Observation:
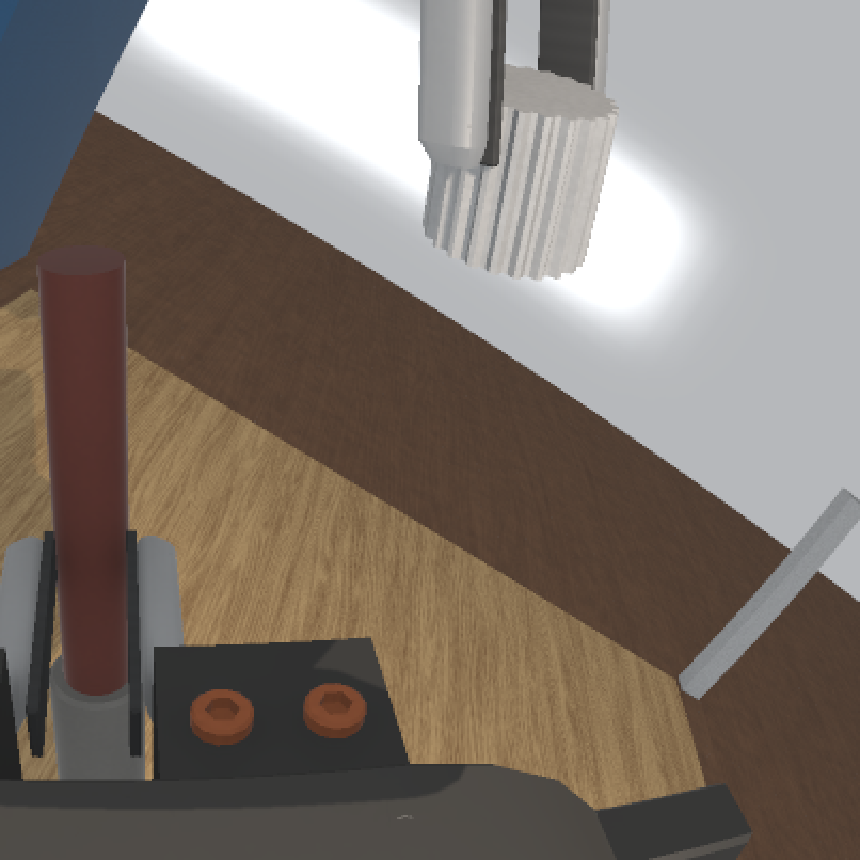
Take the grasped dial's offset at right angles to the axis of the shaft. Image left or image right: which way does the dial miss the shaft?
Image right
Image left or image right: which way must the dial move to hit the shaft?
Image left
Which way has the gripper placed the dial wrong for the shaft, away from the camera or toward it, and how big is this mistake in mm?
Away from the camera, 11 mm.
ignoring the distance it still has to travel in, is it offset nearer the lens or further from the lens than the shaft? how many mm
further from the lens, 11 mm
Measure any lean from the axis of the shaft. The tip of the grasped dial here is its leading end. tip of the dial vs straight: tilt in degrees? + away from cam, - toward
+8°
